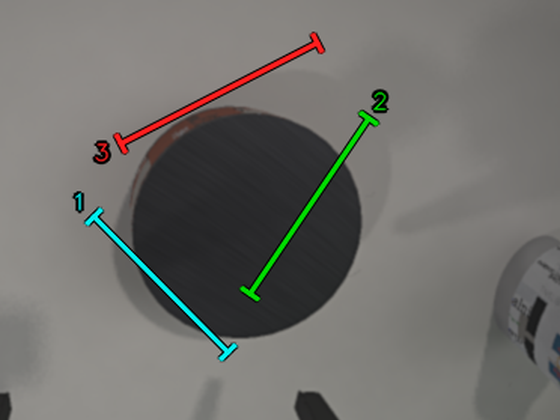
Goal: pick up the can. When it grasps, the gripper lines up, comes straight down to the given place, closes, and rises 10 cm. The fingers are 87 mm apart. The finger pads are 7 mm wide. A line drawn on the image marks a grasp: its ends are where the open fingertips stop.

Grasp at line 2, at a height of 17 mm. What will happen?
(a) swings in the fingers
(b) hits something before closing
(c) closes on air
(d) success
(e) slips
b
